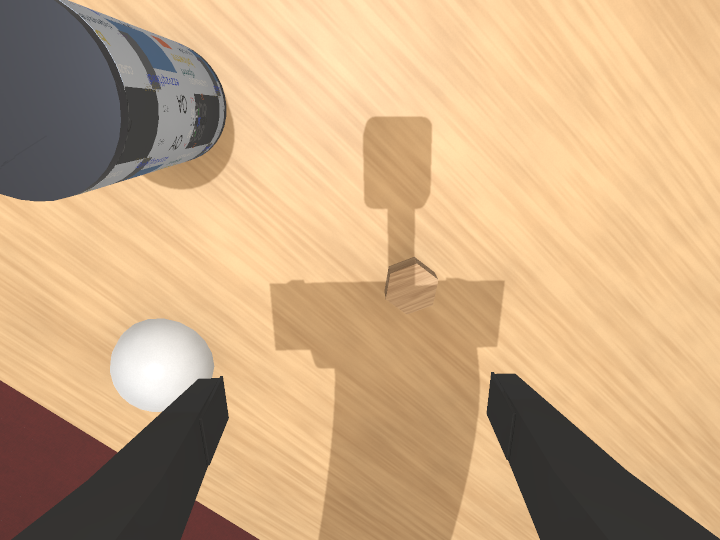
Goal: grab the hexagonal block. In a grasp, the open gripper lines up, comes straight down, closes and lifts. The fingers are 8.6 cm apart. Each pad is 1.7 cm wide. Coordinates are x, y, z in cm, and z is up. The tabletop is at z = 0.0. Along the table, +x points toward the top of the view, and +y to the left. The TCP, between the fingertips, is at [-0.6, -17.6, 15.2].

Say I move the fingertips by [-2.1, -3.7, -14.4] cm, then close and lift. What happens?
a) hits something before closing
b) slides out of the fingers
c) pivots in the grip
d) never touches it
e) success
e

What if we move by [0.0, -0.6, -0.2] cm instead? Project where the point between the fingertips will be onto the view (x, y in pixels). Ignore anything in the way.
[376, 391]

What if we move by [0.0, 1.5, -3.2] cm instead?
[319, 344]

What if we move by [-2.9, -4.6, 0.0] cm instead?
[487, 461]

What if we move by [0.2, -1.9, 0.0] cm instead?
[416, 389]
